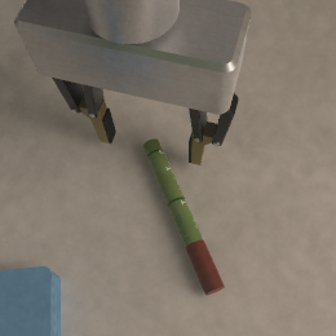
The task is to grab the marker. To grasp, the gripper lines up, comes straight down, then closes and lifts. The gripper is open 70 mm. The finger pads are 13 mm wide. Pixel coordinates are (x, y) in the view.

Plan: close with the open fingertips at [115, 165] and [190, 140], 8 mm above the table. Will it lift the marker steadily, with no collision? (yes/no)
yes
